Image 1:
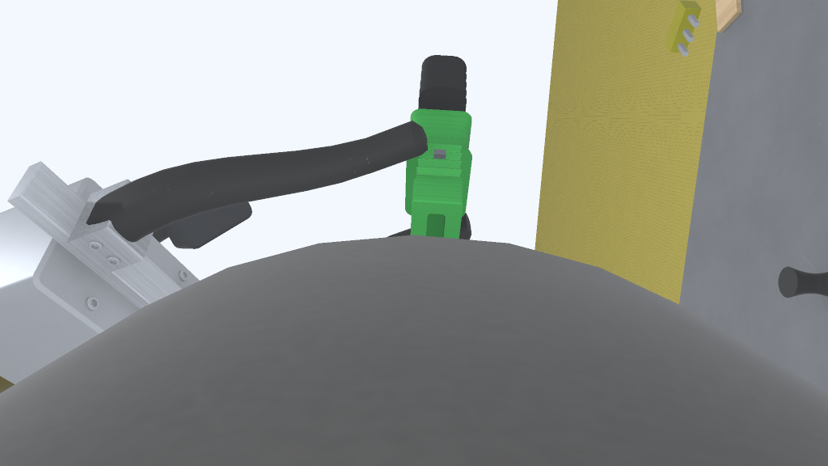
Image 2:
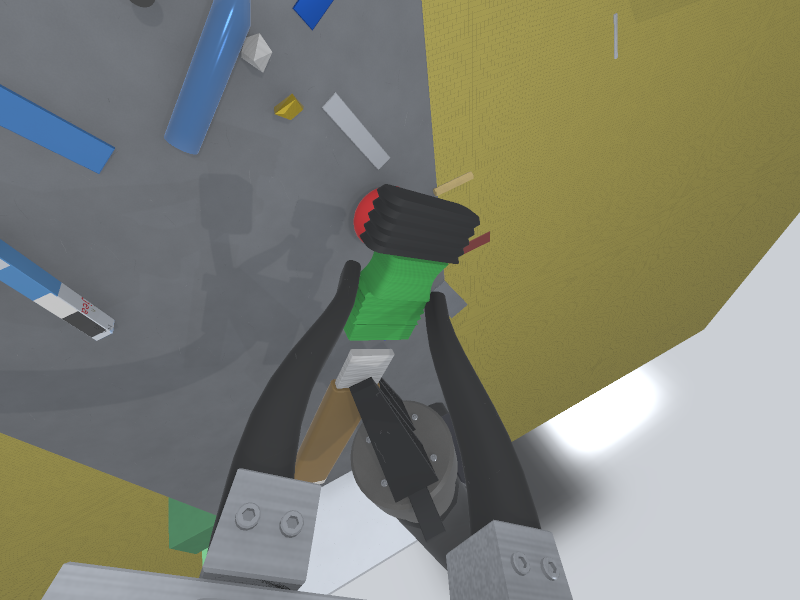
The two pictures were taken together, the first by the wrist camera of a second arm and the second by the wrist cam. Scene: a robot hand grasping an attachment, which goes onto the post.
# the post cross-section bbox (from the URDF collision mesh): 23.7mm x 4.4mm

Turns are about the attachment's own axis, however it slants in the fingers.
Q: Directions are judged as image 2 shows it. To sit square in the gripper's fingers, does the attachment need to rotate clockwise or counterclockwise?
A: Clockwise
